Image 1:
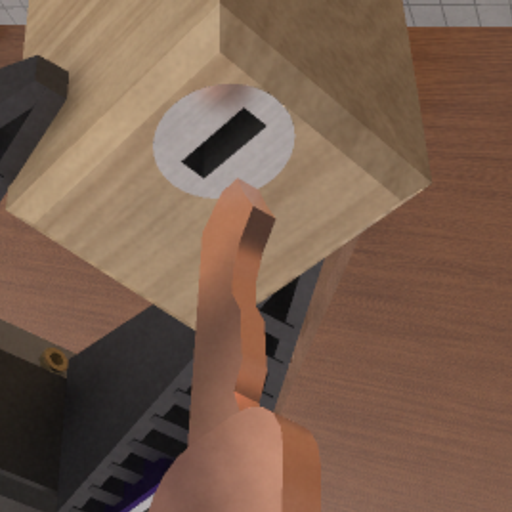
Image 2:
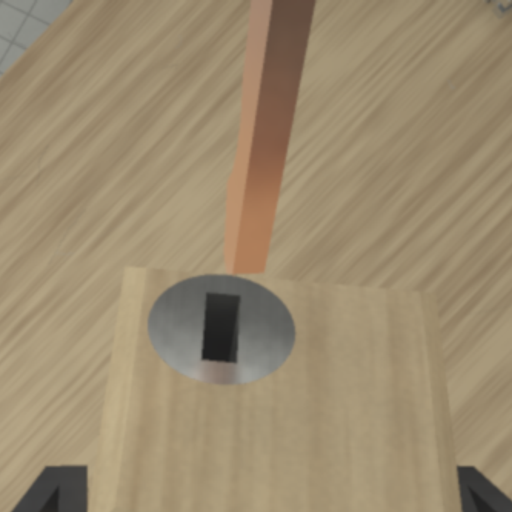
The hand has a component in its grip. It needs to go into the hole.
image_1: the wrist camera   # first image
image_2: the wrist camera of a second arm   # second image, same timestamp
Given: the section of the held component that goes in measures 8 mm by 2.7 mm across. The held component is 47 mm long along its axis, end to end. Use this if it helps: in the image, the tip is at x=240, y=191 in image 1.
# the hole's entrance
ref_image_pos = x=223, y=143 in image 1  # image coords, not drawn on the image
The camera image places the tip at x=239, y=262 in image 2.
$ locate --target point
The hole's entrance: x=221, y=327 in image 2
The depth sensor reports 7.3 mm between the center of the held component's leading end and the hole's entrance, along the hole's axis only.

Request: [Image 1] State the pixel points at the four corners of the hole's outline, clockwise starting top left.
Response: x=180, y=161, x=243, y=106, x=267, y=125, x=203, y=178
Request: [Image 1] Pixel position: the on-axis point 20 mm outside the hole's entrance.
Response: x=227, y=291
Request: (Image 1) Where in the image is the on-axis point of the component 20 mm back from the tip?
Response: x=232, y=356
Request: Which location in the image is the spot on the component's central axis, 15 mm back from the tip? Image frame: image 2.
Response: x=260, y=125
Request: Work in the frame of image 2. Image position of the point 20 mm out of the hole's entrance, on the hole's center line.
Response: x=248, y=151
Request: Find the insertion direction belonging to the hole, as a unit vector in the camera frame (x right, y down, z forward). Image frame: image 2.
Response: [0.00, 0.57, 0.82]
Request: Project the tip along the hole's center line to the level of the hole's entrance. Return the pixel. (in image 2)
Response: x=230, y=318
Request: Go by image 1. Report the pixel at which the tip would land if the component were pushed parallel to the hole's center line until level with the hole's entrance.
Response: x=238, y=140
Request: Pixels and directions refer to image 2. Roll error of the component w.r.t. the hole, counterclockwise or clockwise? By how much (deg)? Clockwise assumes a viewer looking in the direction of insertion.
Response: counterclockwise, 8°
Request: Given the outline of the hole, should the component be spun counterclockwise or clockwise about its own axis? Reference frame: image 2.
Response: clockwise
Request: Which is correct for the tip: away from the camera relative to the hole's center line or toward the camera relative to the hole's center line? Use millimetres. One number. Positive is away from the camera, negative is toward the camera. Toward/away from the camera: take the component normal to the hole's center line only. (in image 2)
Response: 1.3
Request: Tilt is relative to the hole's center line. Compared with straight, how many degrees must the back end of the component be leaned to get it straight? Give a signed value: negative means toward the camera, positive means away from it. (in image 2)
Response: +4°
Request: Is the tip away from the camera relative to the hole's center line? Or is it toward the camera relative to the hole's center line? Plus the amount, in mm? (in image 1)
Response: toward, 0.2 mm
